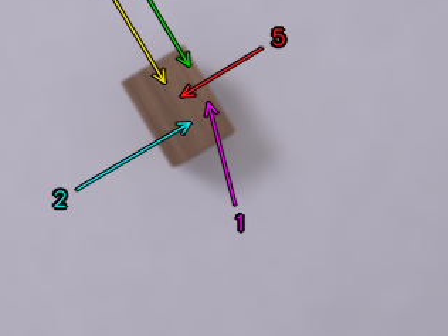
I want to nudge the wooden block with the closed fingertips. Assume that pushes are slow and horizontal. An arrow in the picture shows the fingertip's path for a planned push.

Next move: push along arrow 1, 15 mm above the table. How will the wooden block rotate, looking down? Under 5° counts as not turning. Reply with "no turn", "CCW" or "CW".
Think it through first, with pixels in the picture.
The push goes from [234, 204] to [208, 103].
In the picture, it goes mostly up.
The center of mass is at [180, 109].
The push's line passes right of the center of mass.
Pushing up, right of the center of mass, turns it counterclockwise.
Answer: CCW
